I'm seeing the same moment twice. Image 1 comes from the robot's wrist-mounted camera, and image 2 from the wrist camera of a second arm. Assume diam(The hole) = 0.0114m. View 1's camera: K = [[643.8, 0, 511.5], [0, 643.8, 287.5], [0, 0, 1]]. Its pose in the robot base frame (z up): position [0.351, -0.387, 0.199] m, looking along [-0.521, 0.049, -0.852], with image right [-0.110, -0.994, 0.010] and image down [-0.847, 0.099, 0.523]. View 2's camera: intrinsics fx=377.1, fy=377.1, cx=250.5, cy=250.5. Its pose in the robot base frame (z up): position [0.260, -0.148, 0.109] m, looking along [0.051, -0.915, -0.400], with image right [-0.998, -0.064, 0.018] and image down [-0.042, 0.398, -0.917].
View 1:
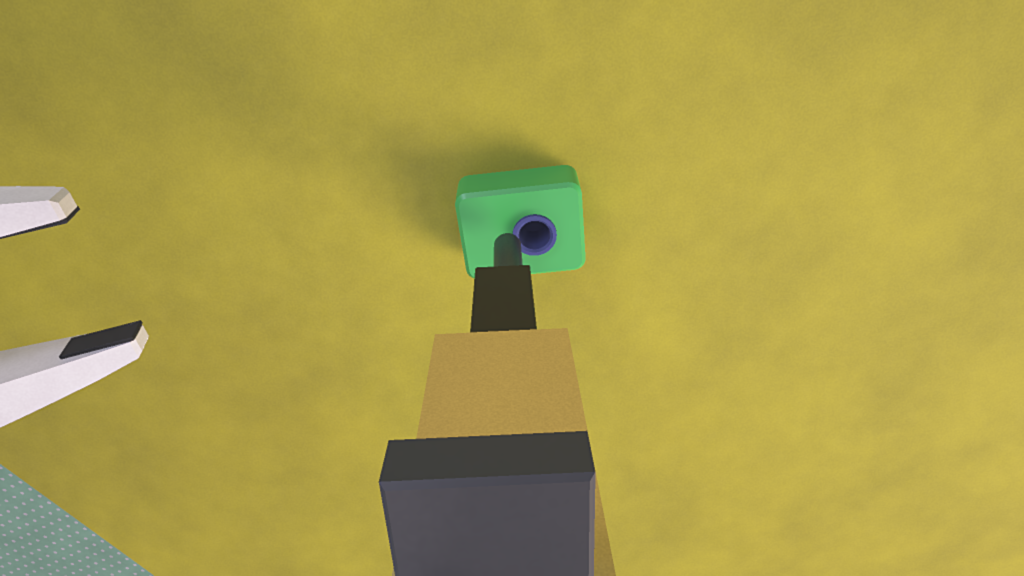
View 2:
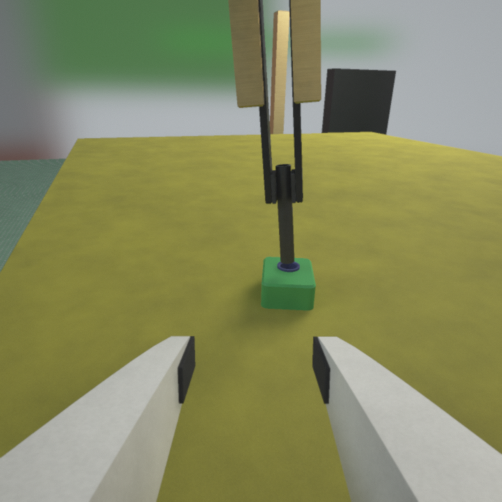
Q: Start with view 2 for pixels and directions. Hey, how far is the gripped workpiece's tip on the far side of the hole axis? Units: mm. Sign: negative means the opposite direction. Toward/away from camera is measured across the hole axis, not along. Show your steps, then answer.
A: View 2: tip at (287,260), hole at (288,265)
View 1: tip at (507,245), hole at (534,236)
Let g be the gap along the axis, d the offset away from view 2's camera, and s the offset to the right in view 2
s ≈ -0.8 mm
In view 2 it looks 2.7 mm out along the axis: 0.9 g + 0.43 d = 2.7
In view 1 it looks -9.6 mm across the axis (right is positive): 1.0 d - 0.04 s = -9.6
Solving: g = 7.6 mm, d = -9.6 mm
Final answer: -9.6
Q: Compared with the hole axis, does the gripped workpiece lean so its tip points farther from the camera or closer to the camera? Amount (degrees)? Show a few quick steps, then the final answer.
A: If it were straight, the gripped workpiece would be seen about 65° from end-on
It's seen about 66° from end-on
Its tail end leans 66 - 65 = 1° farther from the camera, so its tip points closer to the camera
Final answer: closer, 1°
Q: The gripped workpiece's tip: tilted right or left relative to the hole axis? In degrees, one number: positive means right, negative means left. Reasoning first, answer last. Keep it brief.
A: Tip at (287,260)
50 mm back along its center line: (284,186)
If it were straight, that would be at (292,186)
The difference has a component of 8.1 px left
At about 1.64 px/mm, that's 8.1 / 1.64 = 4.9 mm
Its tail end leans asin(4.9 / 50) = 6° that way, so its tip points right
Final answer: 6
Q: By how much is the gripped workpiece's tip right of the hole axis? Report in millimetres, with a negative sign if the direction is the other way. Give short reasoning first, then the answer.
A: Tip at (287,260), hole at (288,265)
Gap along the axis ≈ 7.6 mm
Pushed straight in, it lands at (286,271)
Its miss has a component of 1.2 px left
Scale that way ≈ 1.47 px/mm
Offset = 1.2 / 1.47 = 0.8 mm
Final answer: -0.8
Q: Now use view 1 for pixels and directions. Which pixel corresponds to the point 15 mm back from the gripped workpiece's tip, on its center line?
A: (508,263)
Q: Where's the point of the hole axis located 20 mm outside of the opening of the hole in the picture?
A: (537,264)
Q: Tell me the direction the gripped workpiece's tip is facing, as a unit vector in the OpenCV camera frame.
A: [-0.02, -0.44, 0.90]
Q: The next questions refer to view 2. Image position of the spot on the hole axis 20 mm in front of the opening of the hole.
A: (290,238)
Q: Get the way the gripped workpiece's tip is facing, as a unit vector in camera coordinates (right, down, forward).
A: [0.08, 0.92, 0.37]
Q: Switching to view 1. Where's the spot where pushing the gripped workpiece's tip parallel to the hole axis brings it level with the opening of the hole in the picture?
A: (507,235)
